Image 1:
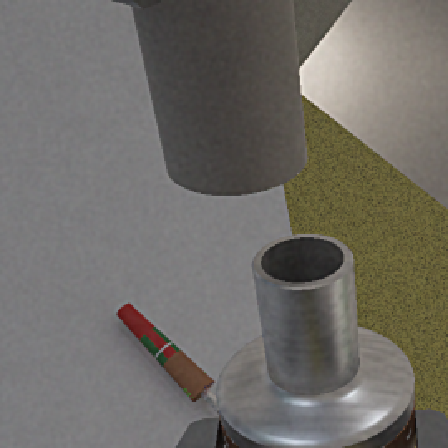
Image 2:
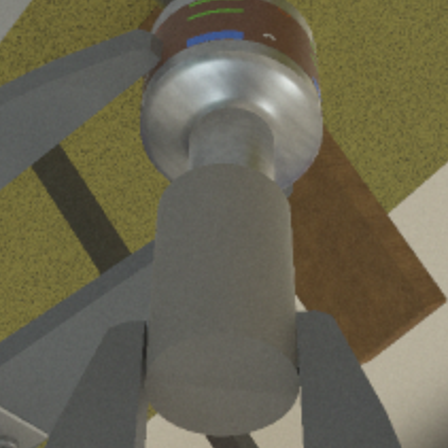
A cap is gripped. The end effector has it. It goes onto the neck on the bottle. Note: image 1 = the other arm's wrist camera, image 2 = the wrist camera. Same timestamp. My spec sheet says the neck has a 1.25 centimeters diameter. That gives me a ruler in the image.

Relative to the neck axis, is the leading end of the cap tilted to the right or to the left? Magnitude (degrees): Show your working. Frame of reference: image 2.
Leading end at (224, 215)
20 mm back along its center line: (223, 330)
If it were straight, that would be at (223, 330)
The difference has a component of 0.0 px to the right
At about 8.94 px/mm, that's 0.0 / 8.94 = 0.0 mm
Its back end leans asin(0.0 / 20) = 0° that way
Answer: 0°
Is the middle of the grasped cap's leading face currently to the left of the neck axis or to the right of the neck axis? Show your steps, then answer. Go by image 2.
Leading end at (224, 215), neck at (231, 215)
Gap along the axis ≈ 10.2 mm
Pushed straight on, it lands at (224, 164)
Its miss has a component of 7.2 px to the left
Scale that way ≈ 7.47 px/mm
Offset = 7.2 / 7.47 = 1.0 mm
Answer: Left
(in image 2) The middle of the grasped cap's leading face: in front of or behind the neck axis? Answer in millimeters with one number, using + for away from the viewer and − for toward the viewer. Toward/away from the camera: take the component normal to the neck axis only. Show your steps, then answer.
Image 2: leading end at (224, 215), neck at (231, 215)
Image 1: leading end at (237, 163), neck at (302, 259)
Let g be the gap along the axis, d the offset away from image 2's camera, and s the offset to the right in image 2
s ≈ -1.0 mm
In image 2 it looks -0.1 mm out along the axis: 0.64 g + 0.76 d = -0.1
In image 1 it looks 11.8 mm out along the axis: 0.85 g - 0.4 d + 0.35 s = 11.8
Solving: g = 10.2 mm, d = -8.7 mm
Answer: -8.7
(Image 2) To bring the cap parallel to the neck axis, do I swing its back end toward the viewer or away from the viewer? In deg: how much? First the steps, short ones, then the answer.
Leading end at (224, 215)
20 mm back along its center line: (223, 330)
If it were straight, that would be at (223, 330)
The difference has a component of 0.0 px away from the viewer
At about 6.18 px/mm, that's 0.0 / 6.18 = 0.0 mm
Its back end leans asin(0.0 / 20) = 0° that way
Answer: 0°
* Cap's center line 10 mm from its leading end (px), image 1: (224, 78)
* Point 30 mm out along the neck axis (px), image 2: (231, 380)
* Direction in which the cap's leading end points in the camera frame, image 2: [-0.04, -0.72, 0.69]
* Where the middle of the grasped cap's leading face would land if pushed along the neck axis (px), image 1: (249, 238)
